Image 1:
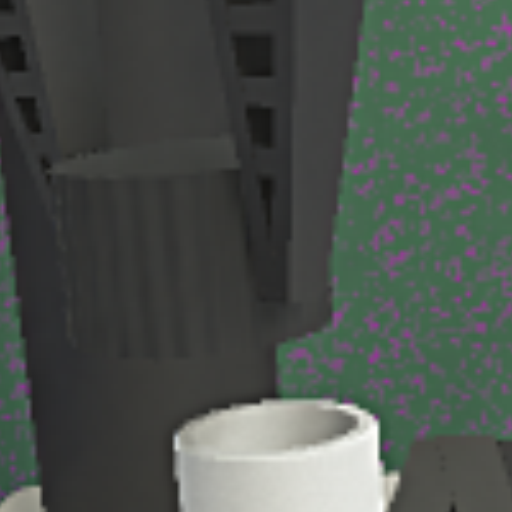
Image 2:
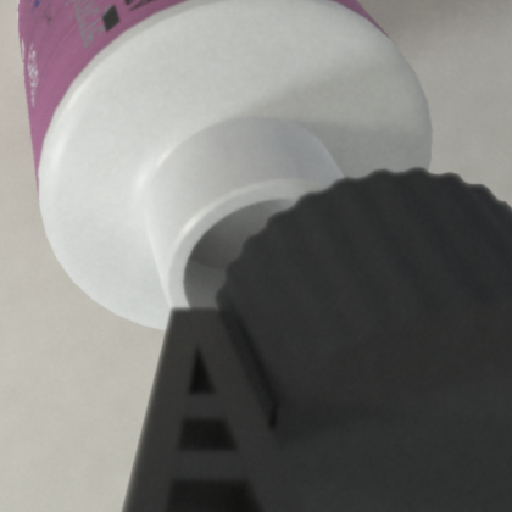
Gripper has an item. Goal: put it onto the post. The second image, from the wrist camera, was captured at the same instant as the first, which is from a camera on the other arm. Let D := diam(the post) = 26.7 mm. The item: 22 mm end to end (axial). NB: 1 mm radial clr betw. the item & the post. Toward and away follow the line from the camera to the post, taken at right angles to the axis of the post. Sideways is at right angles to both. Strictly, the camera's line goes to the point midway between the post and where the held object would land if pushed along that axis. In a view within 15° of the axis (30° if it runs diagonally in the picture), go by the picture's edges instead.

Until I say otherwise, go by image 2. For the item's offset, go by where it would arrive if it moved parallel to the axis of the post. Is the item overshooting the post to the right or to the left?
right
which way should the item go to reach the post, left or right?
left
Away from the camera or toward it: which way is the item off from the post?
toward
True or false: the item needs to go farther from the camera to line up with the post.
True
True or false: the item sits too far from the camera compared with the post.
False
